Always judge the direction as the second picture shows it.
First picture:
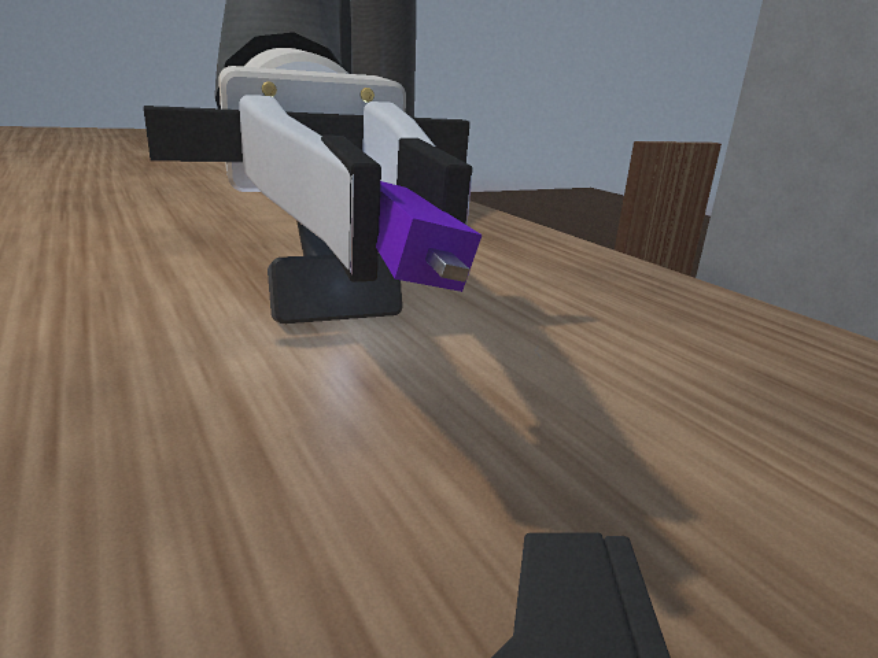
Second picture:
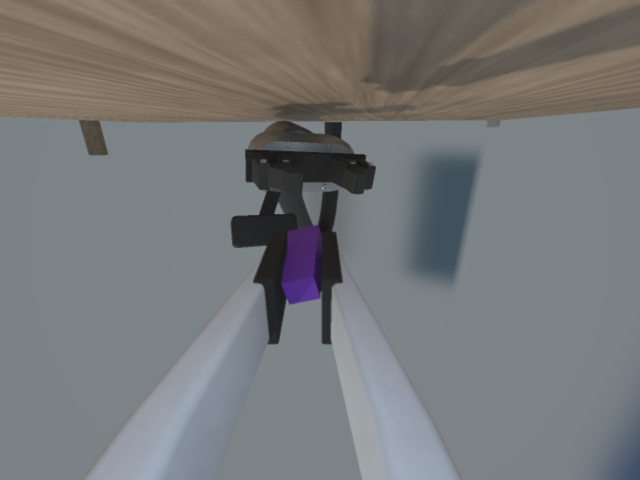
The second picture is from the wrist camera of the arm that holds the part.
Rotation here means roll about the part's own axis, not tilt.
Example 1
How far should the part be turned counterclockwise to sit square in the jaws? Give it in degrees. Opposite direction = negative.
-14
